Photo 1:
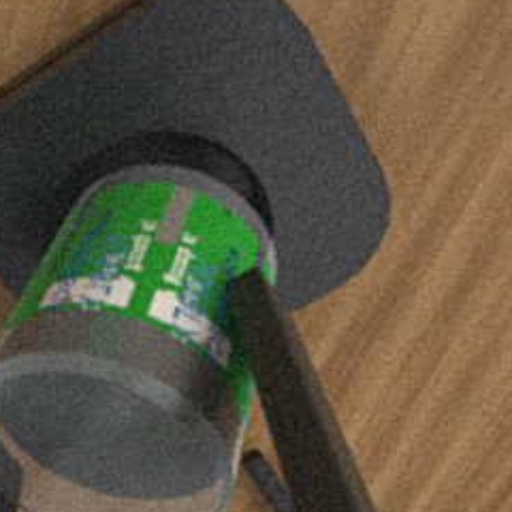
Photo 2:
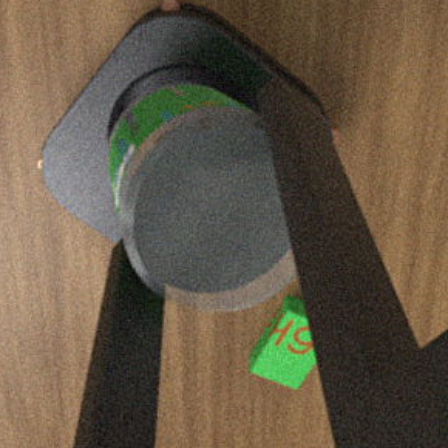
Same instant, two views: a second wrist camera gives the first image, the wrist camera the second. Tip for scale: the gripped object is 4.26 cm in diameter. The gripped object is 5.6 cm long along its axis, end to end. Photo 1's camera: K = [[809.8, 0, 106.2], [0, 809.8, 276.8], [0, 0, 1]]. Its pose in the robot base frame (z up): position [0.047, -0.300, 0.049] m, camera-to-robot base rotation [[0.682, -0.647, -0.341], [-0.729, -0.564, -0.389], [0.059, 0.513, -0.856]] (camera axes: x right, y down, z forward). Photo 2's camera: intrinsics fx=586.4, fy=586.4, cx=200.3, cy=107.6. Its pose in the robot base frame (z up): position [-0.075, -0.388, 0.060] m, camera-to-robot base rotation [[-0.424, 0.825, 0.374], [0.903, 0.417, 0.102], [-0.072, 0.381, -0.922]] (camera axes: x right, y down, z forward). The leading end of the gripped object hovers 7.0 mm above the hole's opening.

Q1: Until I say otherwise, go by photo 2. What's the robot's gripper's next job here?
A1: Swing the gripped object's tail end 13° to the left and 16° further from the camera, pivoting on its leading end. Shift the gripped object 0.8 mm to the right and 1.6 mm nearer to the camera. Then slide it straight in.
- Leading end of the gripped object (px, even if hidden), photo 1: [169, 253]
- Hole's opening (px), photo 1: [158, 241]
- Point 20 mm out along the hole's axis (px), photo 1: [170, 291]
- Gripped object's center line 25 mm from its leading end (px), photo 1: [139, 333]
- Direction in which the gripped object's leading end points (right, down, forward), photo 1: [0.28, -0.60, 0.75]
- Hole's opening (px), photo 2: [186, 139]
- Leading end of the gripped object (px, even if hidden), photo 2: [180, 153]
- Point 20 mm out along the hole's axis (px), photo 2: [179, 171]
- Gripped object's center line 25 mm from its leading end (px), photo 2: [197, 177]
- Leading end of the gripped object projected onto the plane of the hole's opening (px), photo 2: [182, 143]
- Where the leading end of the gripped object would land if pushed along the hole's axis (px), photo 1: [165, 236]
